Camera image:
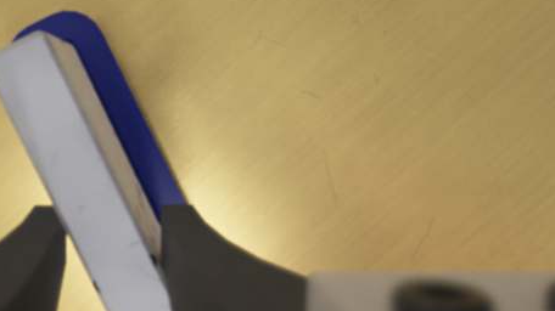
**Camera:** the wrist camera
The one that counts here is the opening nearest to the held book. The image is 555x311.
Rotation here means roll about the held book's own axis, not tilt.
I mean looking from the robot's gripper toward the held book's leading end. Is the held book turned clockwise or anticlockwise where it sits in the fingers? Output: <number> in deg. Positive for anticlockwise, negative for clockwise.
25
